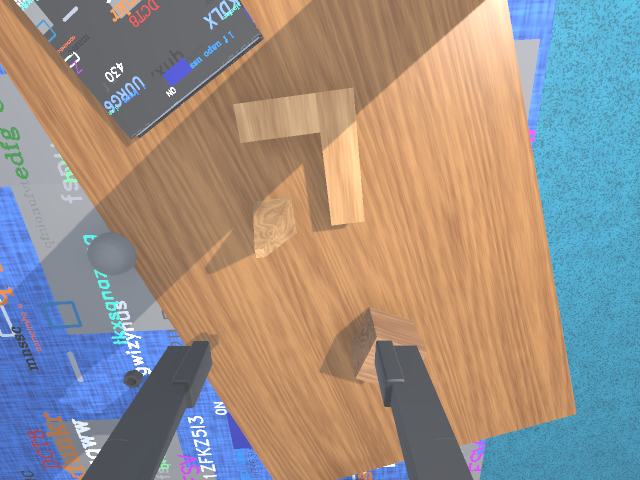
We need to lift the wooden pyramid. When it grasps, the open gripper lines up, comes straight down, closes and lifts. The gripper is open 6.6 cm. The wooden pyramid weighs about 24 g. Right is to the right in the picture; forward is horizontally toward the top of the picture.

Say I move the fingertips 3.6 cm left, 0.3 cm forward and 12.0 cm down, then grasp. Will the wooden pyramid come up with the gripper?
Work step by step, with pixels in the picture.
Open fingertips: (211, 240) and (300, 240)
Their height above the table: 5.8 cm
Way in: clear.
The fingers overlap it by 2.5 cm from their tips.
Width at the pads: 1.6 cm
Once gripped, the pads press on it about 10° from head-on.
Weight: about 24 g
Center of mass: (271, 226), 0.0 cm horizontally from the middle of where it's gripped
The pads can hold that.
Answer: Yes
